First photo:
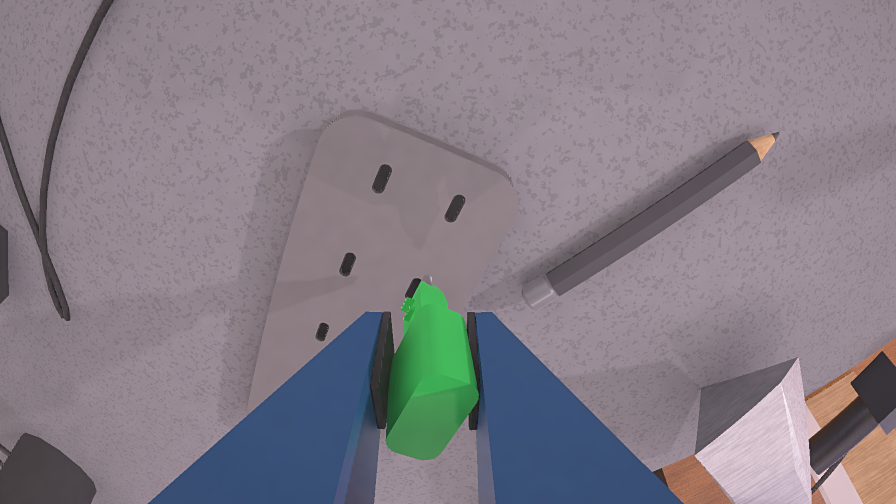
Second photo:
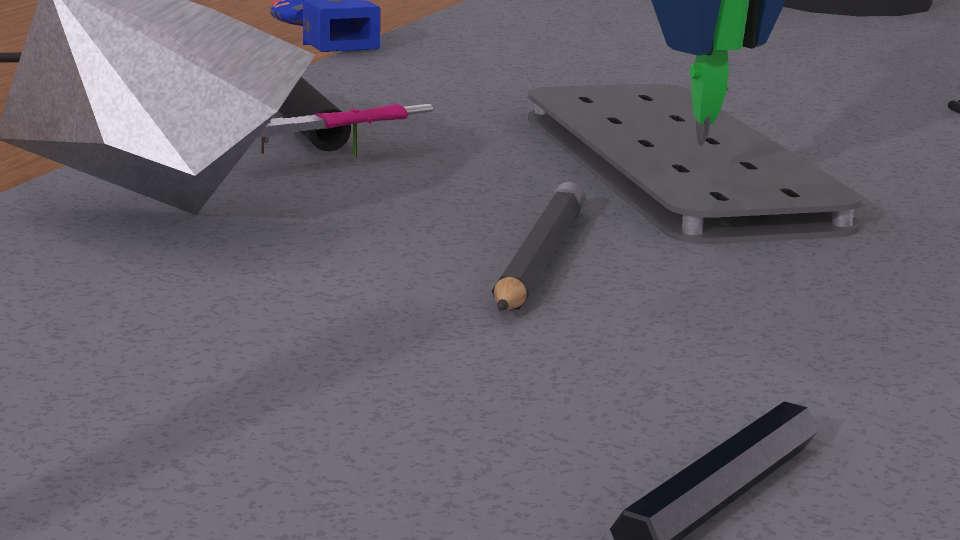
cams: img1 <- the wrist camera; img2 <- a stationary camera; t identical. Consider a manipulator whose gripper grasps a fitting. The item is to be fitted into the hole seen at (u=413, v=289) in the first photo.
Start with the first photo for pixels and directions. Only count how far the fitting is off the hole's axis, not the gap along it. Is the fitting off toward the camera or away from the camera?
toward the camera

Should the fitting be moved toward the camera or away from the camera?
away from the camera

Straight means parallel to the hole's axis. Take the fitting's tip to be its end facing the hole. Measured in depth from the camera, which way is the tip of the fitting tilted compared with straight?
Away from the camera

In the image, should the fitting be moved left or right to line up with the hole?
Left

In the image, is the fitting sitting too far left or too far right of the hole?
Right

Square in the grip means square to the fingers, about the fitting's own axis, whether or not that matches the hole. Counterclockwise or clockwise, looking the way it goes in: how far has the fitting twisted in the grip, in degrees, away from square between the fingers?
clockwise, 26.8 degrees

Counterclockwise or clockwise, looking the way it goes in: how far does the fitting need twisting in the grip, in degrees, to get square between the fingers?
counterclockwise, 26.8 degrees

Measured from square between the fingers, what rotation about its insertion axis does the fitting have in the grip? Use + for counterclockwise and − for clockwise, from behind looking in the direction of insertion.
-26.8°

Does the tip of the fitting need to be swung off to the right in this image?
Yes.

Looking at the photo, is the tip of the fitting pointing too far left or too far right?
It's pointing too far left.
